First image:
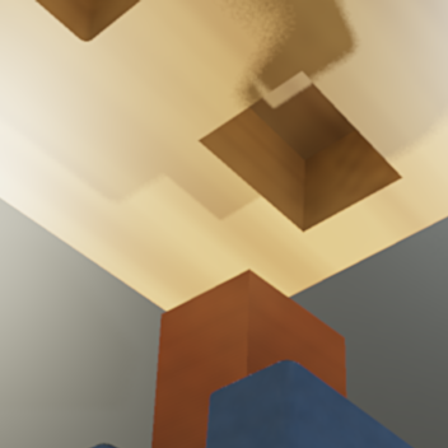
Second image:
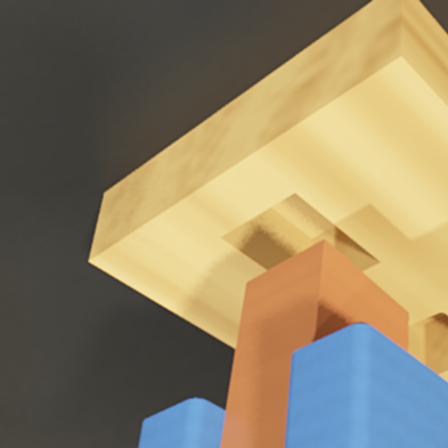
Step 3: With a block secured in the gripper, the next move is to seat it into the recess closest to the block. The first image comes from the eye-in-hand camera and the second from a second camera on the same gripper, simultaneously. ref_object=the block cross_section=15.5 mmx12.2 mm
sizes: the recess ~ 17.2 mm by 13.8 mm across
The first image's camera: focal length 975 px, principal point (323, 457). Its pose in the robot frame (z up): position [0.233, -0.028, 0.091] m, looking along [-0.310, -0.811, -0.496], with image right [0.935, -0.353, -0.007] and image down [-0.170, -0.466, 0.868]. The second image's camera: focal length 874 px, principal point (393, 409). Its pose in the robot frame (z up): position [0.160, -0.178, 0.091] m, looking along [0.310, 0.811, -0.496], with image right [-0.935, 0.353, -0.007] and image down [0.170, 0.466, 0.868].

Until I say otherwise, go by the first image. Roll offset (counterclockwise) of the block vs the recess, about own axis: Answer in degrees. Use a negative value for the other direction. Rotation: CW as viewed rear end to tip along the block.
0
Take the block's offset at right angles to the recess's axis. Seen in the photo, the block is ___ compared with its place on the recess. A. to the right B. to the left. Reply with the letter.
B
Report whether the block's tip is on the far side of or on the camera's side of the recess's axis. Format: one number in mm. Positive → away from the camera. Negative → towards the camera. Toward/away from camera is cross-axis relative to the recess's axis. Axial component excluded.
9.4
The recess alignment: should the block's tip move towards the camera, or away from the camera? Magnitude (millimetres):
Towards, 9.4 mm
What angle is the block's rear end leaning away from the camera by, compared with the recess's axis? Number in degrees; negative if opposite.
3
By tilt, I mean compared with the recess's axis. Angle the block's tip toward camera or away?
away
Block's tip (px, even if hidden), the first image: (255, 322)
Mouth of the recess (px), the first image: (302, 159)
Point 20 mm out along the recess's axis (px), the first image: (298, 310)
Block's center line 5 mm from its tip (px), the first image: (254, 363)
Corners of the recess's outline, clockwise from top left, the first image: (197, 140), (302, 71), (403, 177), (303, 232)
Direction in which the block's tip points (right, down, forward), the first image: [-0.01, -0.90, 0.44]
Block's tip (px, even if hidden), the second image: (329, 294)
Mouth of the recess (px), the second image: (302, 250)
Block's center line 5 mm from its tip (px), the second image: (326, 327)
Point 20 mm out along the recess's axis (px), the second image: (292, 374)
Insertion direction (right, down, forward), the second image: [0.01, -0.87, 0.50]
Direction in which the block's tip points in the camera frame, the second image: [0.03, -0.84, 0.55]
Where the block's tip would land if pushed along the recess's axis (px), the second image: (334, 203)
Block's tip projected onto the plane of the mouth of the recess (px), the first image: (260, 220)
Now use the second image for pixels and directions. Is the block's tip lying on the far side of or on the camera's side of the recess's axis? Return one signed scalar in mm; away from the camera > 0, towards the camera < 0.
-9.6
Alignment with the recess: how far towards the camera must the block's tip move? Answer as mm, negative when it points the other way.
-9.6
